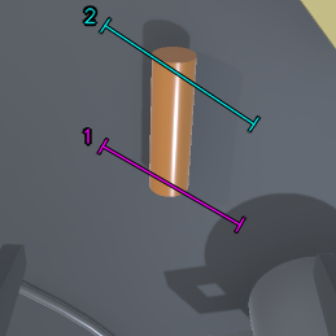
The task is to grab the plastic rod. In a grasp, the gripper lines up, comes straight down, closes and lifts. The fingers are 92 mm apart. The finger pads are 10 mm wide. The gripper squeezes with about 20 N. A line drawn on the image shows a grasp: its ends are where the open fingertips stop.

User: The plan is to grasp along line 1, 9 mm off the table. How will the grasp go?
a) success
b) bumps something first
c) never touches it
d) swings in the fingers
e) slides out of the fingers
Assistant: e
